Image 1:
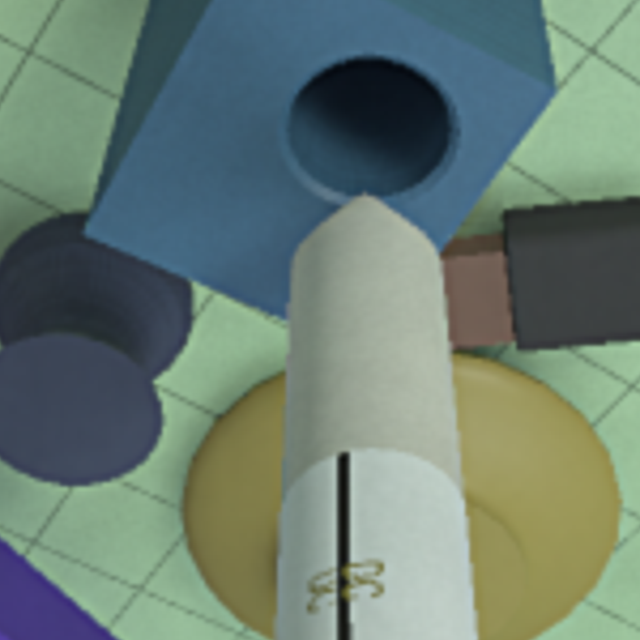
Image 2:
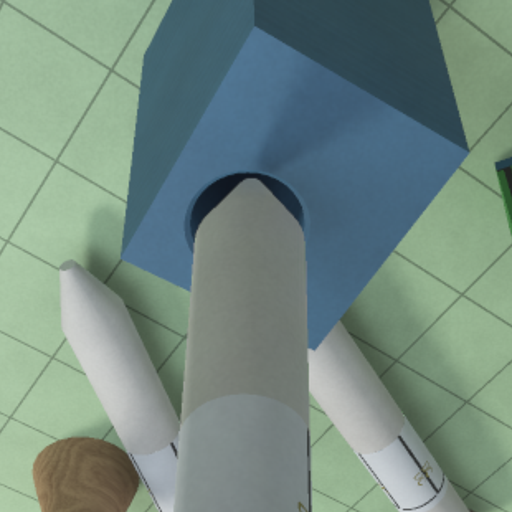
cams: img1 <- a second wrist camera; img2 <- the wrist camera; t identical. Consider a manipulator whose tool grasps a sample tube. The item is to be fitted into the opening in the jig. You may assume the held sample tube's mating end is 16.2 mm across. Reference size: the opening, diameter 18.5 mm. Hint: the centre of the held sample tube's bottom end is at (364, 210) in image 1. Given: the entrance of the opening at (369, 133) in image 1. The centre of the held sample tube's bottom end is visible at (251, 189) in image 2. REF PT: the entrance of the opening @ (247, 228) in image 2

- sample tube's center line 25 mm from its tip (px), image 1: (367, 331)
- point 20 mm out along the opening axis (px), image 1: (367, 228)
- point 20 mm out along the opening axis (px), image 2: (248, 302)
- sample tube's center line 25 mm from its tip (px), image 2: (248, 292)
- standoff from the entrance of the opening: 2.9 mm
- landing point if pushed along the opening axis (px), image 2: (251, 179)
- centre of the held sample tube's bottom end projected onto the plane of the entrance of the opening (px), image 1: (364, 196)

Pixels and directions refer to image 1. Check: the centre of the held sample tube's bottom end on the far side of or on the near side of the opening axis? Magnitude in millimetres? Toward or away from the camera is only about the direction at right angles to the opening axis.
8.5 mm to the far side

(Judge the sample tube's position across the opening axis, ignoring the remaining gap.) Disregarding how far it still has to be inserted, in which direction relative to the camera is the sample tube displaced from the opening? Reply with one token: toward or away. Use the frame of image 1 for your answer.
away

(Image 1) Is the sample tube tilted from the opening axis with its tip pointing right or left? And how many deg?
1° left

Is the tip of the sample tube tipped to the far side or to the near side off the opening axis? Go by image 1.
far side

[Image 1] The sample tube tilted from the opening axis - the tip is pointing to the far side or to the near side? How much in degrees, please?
3° to the far side

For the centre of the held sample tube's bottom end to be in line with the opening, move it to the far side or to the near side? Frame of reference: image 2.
far side

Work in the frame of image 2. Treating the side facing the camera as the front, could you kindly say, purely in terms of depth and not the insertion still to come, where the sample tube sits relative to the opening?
In front of it
